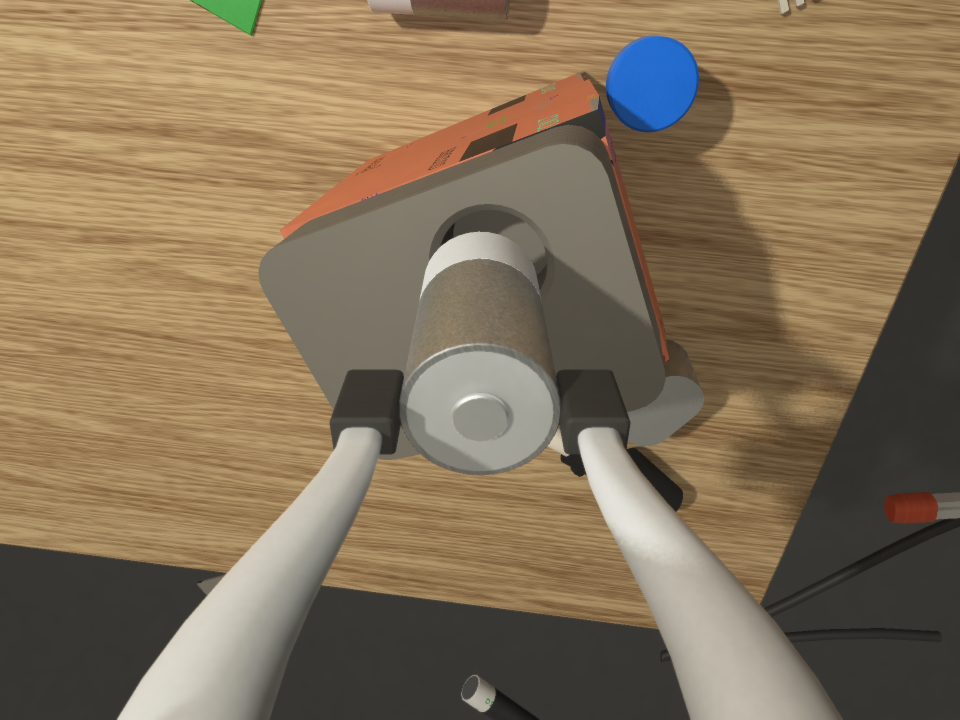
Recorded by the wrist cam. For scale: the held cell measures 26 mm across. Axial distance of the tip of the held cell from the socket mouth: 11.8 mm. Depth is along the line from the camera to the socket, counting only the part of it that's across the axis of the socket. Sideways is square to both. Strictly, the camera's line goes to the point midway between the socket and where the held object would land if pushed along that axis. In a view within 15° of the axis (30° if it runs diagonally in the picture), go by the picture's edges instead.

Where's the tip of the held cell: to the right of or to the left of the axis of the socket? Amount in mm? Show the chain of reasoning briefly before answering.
Tip at [480, 285], socket at [490, 266]
Gap along the axis ≈ 11.8 mm
Pushed straight in, it lands at [489, 265]
Its miss has a component of 2.0 px left
Scale that way ≈ 4.07 px/mm
Offset = 2.0 / 4.07 = 0.5 mm
Final answer: 0.5 mm left
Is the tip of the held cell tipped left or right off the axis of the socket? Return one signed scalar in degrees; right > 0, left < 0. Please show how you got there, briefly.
Tip at [480, 285]
50 mm back along its center line: [479, 415]
If it were straight, that would be at [424, 413]
The difference has a component of 51.5 px right
At about 6.24 px/mm, that's 51.5 / 6.24 = 8.3 mm
Its rear end leans asin(8.3 / 50) = 10° that way, so its tip points left
Final answer: -10
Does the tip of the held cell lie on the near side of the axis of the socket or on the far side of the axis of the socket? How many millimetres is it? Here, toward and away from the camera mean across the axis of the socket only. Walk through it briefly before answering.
Tip at [480, 285], socket at [490, 266]
Gap along the axis ≈ 11.8 mm
Pushed straight in, it lands at [489, 265]
Its miss has a component of 0.2 px to the near side
Scale that way ≈ 3.74 px/mm
Offset = 0.2 / 3.74 = 0.1 mm
Final answer: 0.1 mm to the near side
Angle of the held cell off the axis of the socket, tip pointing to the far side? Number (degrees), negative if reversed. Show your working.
Tip at [480, 285]
50 mm back along its center line: [479, 415]
If it were straight, that would be at [424, 413]
The difference has a component of 16.8 px to the near side
At about 4.92 px/mm, that's 16.8 / 4.92 = 3.4 mm
Its rear end leans asin(3.4 / 50) = 4° that way, so its tip points to the far side
Final answer: 4
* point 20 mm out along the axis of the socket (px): [475, 302]
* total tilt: 10°
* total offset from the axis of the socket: 0.5 mm
